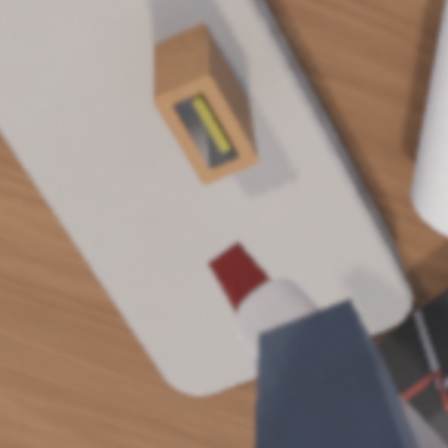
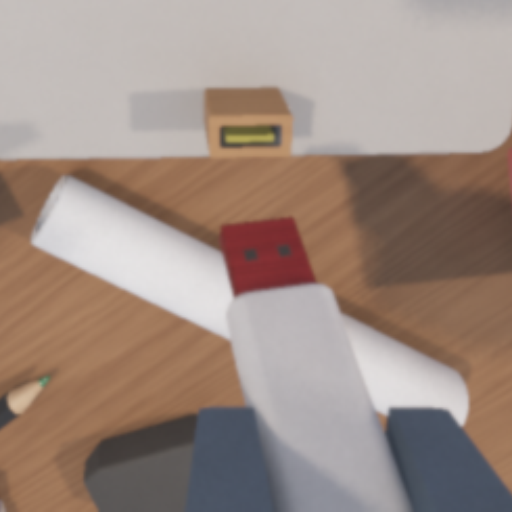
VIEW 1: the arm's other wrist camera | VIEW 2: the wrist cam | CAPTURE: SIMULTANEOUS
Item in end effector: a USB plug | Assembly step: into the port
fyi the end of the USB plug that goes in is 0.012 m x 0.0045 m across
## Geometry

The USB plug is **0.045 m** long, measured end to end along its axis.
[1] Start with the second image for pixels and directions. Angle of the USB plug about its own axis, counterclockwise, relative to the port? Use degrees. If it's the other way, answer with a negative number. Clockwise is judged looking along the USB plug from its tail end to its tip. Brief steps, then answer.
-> Across its tip, its midline runs from (219, 231) to (291, 223)
Matched to the port, that would run from (219, 232) to (291, 222)
So it's rolled about 1° clockwise
=> -1
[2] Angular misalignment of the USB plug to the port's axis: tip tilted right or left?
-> Left
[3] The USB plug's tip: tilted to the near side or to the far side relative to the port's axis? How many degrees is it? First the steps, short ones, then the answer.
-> If it were straight, the USB plug would be seen about 36° from end-on
It's seen about 61° from end-on
Its tail end leans 61 - 36 = 25° to the far side, so its tip points to the near side
=> Near side, 25°
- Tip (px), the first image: (245, 292)
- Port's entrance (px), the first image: (206, 131)
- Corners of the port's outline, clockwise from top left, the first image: (170, 105), (202, 91), (241, 157), (209, 170)
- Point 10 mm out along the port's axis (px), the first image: (209, 178)
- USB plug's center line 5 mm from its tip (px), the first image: (262, 314)
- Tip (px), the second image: (255, 227)
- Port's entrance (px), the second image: (250, 136)
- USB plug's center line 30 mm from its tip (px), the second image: (319, 442)
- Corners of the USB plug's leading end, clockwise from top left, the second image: (220, 223), (293, 215), (289, 230), (218, 239)
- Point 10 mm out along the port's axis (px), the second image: (258, 161)
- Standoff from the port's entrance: 27.3 mm
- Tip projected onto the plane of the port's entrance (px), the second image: (235, 146)
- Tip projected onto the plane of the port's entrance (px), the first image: (229, 142)
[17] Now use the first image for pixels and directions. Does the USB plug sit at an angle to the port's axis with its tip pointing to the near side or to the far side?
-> Far side
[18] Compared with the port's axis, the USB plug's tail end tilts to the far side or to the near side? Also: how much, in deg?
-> Near side, 17°
